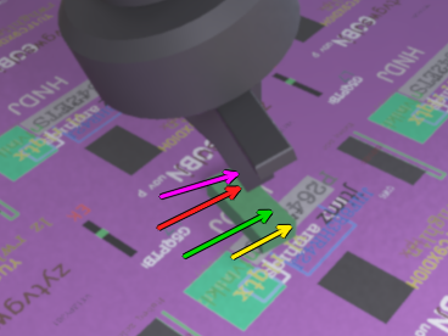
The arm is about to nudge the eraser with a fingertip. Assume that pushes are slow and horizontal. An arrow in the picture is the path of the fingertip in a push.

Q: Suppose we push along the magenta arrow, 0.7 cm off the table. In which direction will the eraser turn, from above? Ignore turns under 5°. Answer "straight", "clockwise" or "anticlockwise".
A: clockwise
